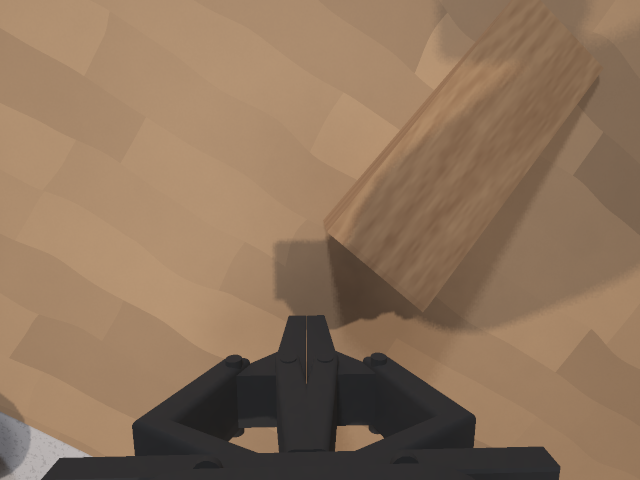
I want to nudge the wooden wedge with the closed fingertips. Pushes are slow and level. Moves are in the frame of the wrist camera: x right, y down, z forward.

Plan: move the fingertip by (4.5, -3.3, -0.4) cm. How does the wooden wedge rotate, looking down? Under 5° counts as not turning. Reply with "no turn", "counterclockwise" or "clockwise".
counterclockwise
